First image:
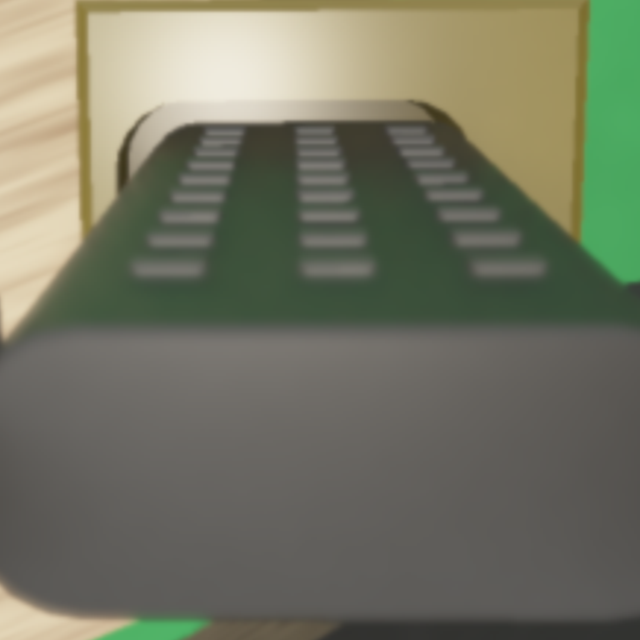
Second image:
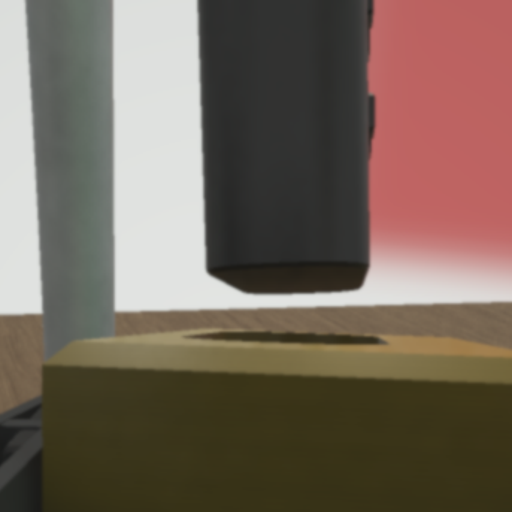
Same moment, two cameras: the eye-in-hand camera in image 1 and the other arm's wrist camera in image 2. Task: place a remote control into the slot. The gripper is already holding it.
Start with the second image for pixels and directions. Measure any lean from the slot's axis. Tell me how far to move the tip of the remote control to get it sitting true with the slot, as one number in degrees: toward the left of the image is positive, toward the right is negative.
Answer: 3°
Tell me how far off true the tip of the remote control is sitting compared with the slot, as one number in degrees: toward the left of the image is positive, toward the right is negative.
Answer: -3°
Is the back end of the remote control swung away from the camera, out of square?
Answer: Yes
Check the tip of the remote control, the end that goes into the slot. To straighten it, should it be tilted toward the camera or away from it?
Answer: Away from it
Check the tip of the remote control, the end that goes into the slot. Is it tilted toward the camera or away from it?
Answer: Toward the camera
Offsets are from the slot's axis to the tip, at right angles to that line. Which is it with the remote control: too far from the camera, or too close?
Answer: Too close to the camera, 2.2 mm.
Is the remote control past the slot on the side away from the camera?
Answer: No
